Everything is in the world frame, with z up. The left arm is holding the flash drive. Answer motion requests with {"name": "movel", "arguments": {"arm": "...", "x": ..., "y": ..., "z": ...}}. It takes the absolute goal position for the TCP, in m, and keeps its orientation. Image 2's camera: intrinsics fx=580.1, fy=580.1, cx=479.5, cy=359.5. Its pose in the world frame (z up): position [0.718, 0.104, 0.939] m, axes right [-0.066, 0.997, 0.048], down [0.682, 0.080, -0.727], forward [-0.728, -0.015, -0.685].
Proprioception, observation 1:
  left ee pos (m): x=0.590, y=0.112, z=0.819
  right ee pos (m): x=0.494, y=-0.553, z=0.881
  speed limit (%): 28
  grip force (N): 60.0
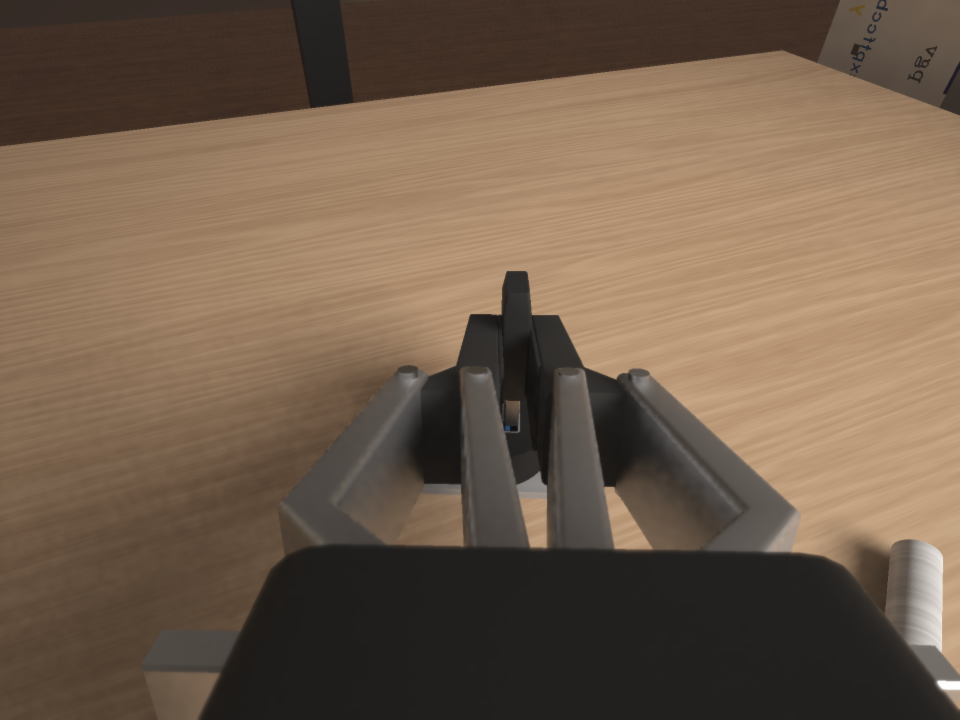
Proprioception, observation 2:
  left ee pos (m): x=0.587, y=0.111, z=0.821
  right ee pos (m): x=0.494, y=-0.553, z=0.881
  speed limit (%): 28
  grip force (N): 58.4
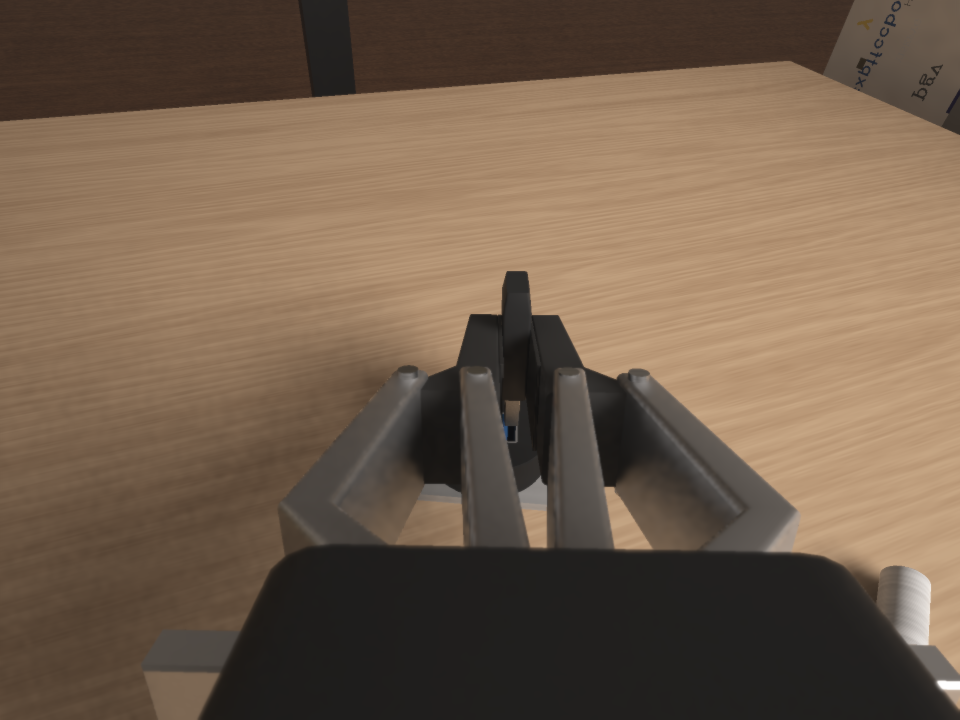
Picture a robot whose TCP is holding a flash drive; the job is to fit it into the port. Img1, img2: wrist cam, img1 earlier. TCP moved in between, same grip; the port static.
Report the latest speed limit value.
28%
